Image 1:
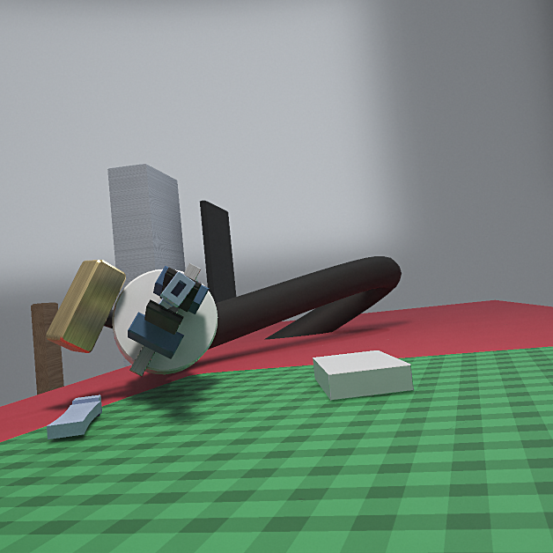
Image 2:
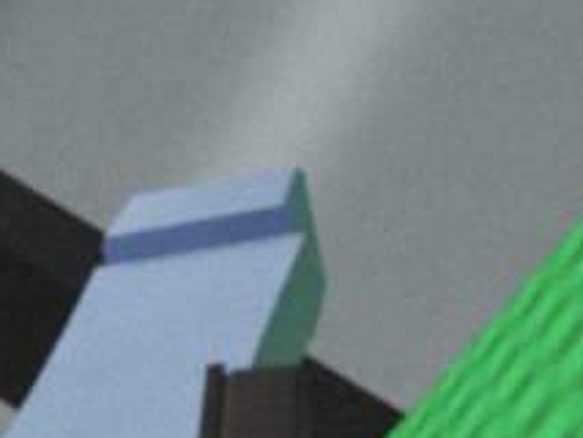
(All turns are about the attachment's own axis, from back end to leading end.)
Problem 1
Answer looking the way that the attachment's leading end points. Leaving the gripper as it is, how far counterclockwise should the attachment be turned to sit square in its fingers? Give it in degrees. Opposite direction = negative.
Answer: -7.0
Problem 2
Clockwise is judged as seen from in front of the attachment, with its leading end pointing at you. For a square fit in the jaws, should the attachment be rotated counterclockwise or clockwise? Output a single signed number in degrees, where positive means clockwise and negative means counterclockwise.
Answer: -7.0
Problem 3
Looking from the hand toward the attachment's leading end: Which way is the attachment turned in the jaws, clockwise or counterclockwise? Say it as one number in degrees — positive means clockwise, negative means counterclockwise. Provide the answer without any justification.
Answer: -7.0
